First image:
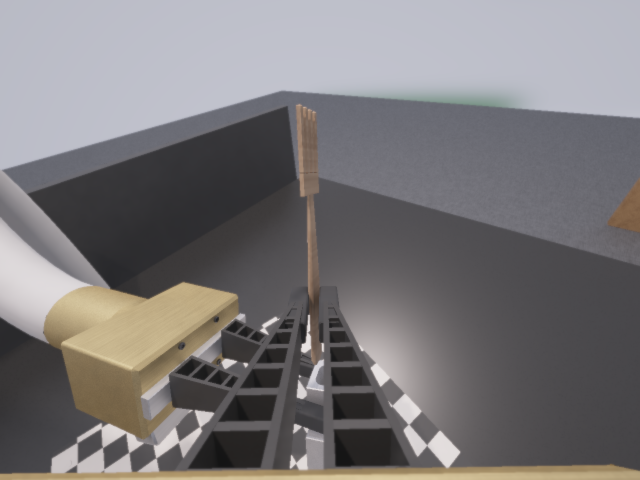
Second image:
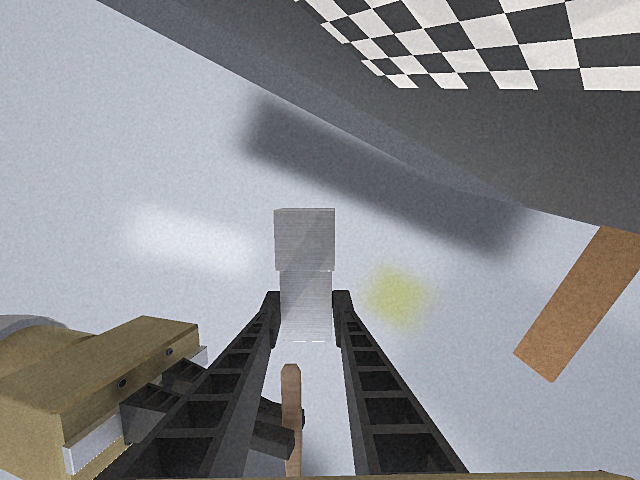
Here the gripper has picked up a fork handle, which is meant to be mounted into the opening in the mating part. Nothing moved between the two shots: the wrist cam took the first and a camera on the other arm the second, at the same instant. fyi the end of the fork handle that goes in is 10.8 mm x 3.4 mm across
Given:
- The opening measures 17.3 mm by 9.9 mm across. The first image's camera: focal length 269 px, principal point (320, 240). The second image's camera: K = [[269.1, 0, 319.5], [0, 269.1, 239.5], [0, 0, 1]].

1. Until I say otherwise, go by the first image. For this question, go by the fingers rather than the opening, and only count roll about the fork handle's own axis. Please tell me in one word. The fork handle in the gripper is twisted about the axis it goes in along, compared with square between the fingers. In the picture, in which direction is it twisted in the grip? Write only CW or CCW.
CW
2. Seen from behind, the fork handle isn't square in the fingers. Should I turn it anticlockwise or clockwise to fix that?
anticlockwise
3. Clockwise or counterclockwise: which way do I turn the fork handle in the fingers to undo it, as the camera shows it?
counterclockwise
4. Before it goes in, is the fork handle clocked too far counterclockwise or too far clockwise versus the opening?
clockwise
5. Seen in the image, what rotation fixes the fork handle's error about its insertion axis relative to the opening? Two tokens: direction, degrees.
anticlockwise 6
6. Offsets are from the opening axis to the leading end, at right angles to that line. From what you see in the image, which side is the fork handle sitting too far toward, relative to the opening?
The left
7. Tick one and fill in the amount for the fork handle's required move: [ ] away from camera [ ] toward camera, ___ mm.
Away from camera, 8.4 mm
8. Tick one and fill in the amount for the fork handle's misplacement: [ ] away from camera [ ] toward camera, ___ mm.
Toward camera, 8.4 mm
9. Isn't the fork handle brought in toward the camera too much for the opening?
Yes
